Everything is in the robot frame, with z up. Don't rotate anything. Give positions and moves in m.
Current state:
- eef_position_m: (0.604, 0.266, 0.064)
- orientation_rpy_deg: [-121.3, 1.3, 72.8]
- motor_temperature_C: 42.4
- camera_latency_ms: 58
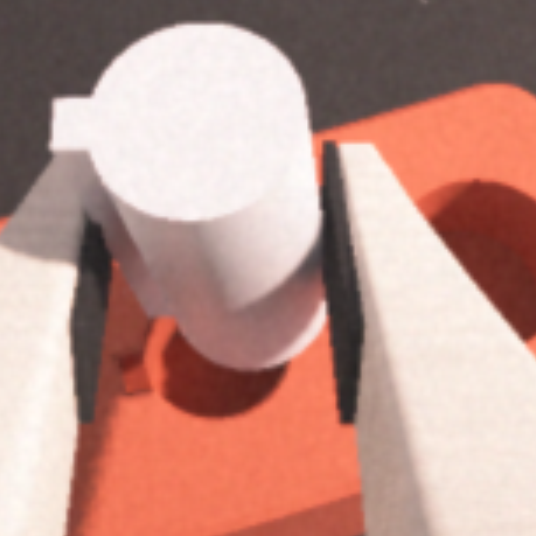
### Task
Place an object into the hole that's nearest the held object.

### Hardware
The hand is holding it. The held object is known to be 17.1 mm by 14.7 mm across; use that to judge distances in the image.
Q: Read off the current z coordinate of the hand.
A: 0.064 m
